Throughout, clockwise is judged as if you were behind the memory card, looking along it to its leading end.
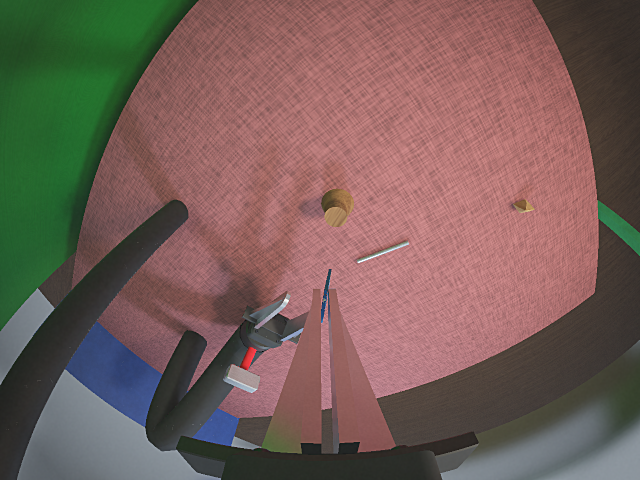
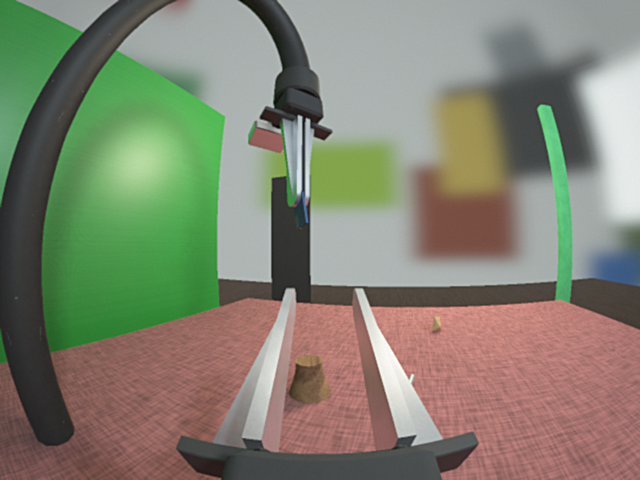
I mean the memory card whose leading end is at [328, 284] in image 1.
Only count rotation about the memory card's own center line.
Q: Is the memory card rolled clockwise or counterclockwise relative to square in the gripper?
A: clockwise
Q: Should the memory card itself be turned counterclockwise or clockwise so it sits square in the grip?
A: counterclockwise
